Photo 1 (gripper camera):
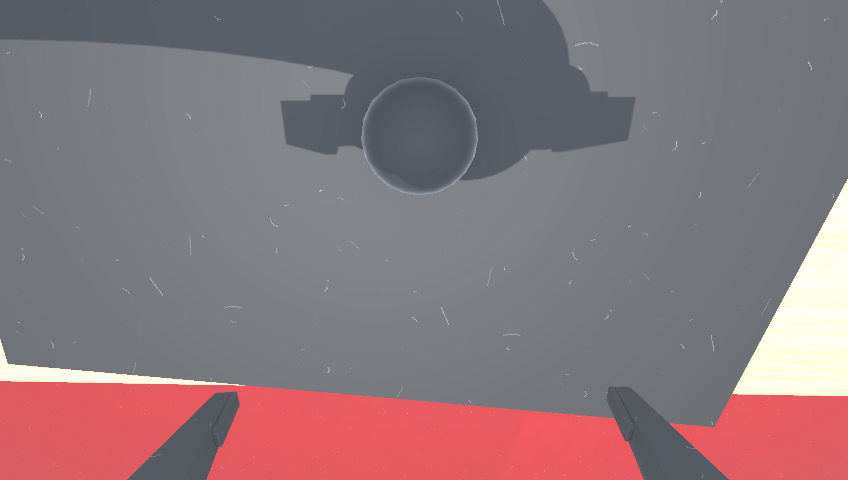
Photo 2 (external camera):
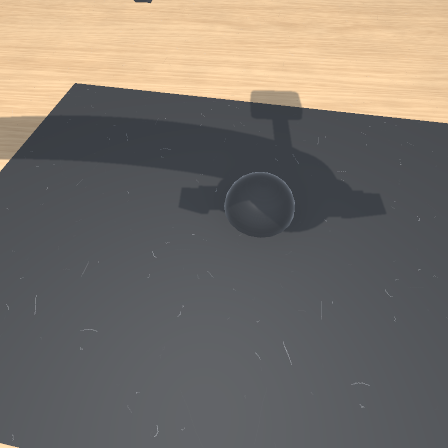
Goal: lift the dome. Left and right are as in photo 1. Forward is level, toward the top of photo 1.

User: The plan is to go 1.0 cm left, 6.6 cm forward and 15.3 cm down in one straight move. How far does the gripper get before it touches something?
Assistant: About 15.8 cm
